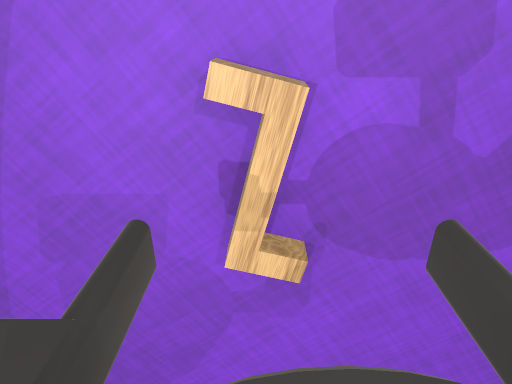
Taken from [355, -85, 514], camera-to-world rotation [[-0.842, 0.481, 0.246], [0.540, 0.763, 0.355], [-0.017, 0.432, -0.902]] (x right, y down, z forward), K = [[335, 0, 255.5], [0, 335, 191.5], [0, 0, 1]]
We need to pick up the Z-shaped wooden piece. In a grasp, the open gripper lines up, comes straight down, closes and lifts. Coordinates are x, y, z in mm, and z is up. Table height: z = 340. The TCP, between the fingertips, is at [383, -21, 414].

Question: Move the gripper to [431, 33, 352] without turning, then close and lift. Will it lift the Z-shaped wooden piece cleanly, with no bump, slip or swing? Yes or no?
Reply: No

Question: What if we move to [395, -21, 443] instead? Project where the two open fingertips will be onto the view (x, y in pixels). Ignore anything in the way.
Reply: [95, 319] and [432, 321]
